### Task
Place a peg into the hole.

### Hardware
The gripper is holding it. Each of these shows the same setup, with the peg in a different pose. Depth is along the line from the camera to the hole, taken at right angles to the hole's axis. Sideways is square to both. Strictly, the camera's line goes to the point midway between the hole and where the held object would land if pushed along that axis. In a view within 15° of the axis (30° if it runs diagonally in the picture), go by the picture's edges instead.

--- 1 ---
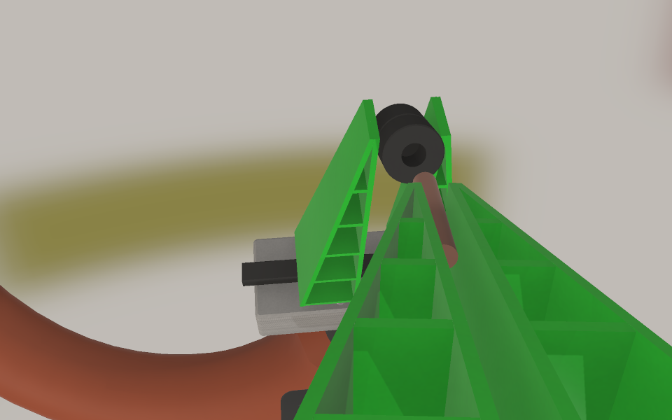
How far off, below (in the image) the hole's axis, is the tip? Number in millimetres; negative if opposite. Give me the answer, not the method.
3.3

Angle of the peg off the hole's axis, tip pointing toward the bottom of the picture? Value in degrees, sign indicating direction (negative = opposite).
0

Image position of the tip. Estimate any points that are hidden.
[424, 182]

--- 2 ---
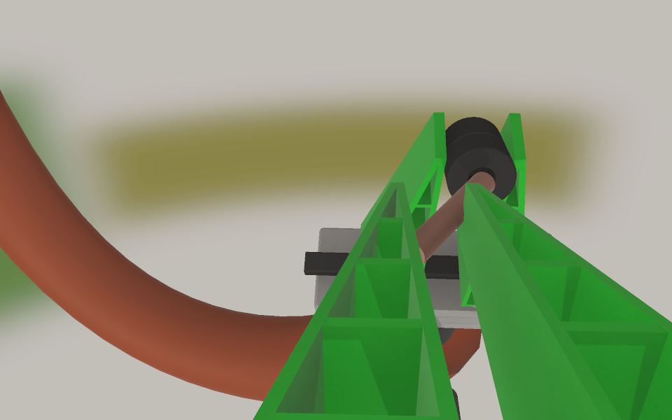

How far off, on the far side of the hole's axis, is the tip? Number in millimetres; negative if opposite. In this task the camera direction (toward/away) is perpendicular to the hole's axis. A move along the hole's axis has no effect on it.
-0.5

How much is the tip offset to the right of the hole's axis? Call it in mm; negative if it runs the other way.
0.2

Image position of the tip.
[483, 182]

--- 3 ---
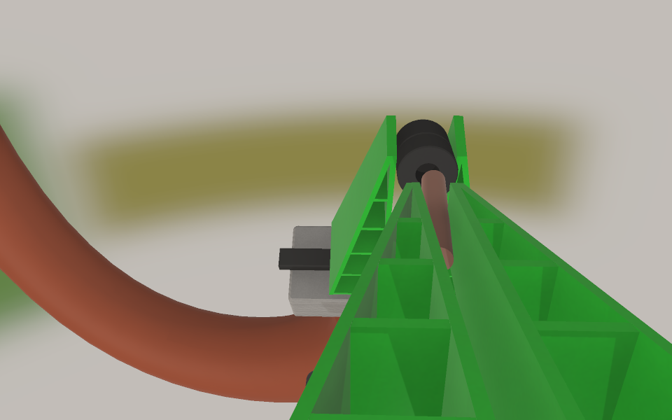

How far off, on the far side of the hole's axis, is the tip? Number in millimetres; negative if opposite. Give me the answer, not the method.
-6.6

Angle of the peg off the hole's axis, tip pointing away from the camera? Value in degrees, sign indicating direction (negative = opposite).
3

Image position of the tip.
[433, 180]

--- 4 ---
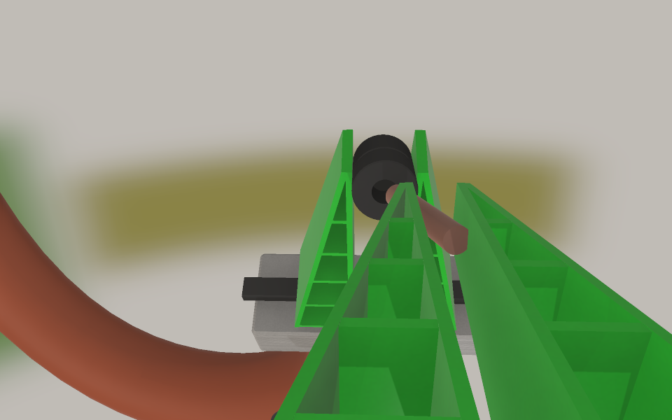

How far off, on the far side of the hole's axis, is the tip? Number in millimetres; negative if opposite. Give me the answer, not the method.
0.7

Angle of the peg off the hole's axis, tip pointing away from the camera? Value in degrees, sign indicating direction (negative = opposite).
9

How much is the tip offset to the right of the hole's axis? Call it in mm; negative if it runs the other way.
3.3

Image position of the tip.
[396, 195]

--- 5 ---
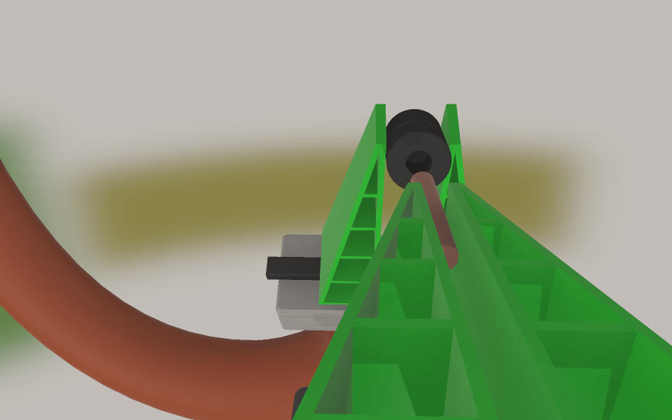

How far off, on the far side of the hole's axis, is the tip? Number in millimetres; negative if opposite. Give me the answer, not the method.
2.2

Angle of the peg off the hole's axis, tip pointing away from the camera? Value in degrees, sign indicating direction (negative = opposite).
-1

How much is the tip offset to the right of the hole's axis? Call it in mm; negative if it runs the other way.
-0.5

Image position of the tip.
[422, 182]

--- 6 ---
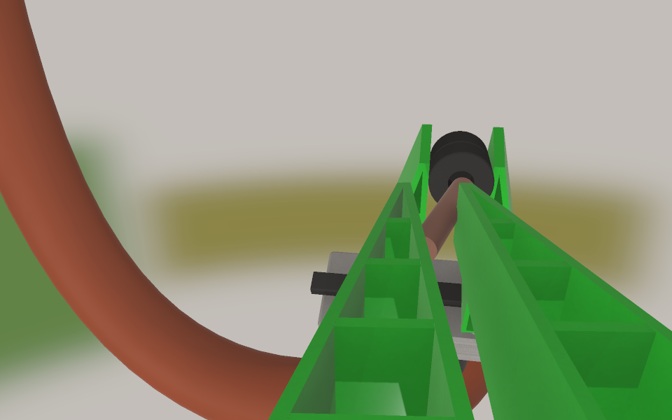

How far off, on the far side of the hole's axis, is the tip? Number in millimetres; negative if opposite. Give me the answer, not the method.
-2.0

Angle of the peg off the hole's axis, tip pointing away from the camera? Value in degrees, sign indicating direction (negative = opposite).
3

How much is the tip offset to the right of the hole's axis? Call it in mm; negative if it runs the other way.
0.3

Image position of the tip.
[462, 188]

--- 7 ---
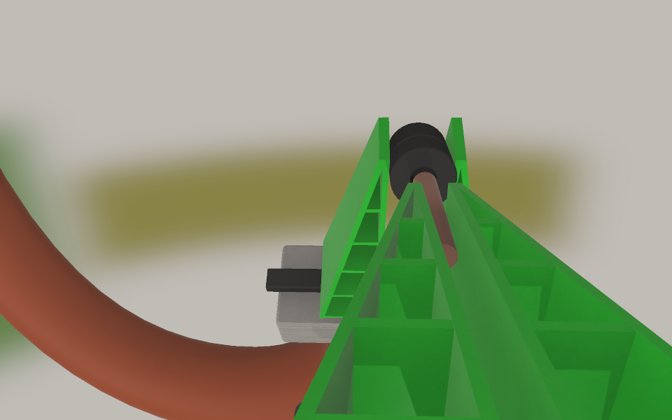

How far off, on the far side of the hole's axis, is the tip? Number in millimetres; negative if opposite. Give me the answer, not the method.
0.0

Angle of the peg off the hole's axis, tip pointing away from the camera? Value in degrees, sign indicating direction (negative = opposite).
0

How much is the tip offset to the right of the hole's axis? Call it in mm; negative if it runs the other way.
0.0

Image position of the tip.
[424, 182]
